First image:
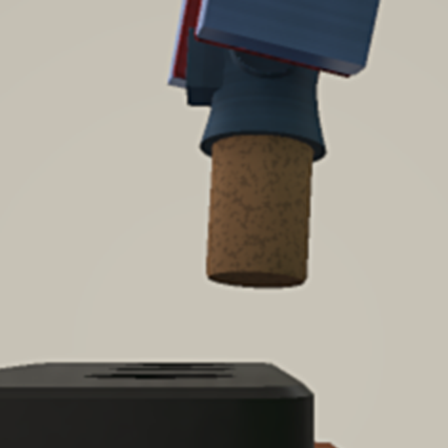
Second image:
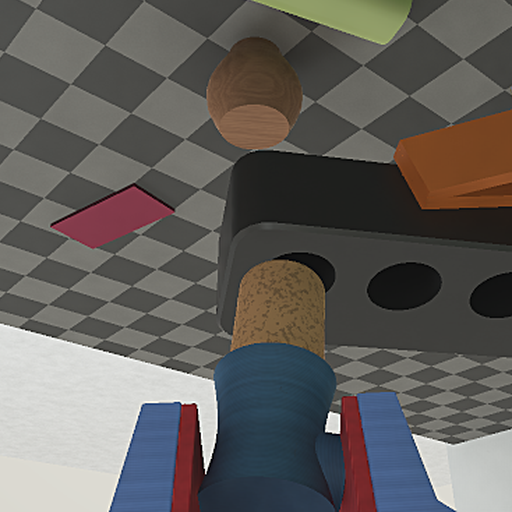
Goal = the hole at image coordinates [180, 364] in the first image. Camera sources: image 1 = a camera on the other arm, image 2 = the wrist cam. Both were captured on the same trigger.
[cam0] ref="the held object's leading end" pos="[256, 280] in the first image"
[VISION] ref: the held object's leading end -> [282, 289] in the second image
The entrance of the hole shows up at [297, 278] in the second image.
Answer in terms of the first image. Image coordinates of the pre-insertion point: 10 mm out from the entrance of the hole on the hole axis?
[180, 294]
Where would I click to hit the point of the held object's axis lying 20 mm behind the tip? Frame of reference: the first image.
[262, 149]
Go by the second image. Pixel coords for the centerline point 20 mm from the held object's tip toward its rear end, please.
[274, 383]
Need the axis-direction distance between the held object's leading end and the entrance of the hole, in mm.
12.3
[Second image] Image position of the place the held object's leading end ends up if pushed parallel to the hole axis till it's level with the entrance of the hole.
[279, 238]
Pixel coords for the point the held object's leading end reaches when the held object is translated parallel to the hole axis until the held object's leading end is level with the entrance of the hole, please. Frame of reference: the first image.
[256, 363]
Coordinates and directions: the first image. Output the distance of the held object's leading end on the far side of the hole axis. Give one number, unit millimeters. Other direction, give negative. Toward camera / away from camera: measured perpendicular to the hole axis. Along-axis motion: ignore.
5.7
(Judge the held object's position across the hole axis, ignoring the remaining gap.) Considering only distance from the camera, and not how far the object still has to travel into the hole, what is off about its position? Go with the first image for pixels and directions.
It is too far from the camera
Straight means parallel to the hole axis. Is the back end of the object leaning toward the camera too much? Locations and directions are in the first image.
No
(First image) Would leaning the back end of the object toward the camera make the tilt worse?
No
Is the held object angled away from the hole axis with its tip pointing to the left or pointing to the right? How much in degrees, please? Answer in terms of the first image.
3° left
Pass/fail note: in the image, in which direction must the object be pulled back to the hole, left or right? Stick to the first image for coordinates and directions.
Left
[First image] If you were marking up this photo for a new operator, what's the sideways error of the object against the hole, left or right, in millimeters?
Right, 11.0 mm
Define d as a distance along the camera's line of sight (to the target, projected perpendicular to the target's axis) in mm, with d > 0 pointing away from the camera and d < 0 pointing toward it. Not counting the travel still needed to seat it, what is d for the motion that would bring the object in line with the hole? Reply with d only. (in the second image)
12.0
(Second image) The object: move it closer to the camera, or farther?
Farther
